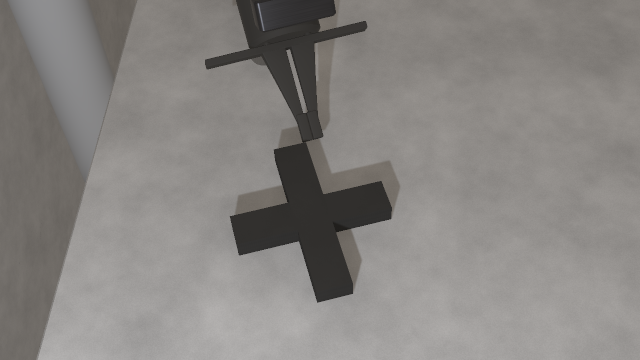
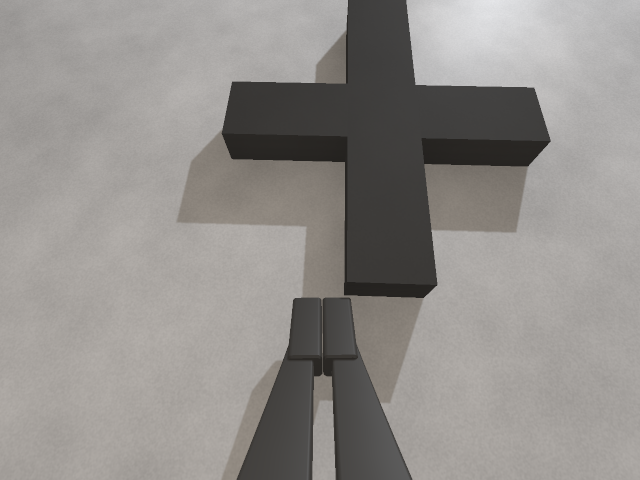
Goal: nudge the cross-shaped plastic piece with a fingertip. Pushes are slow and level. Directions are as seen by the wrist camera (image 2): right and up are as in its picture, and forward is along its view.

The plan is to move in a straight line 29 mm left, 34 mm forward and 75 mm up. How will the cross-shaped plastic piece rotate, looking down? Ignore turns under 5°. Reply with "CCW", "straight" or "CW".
CW

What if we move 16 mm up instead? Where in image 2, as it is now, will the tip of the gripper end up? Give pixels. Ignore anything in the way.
(322, 254)

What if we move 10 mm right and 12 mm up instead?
(356, 265)

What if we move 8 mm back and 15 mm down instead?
(322, 366)
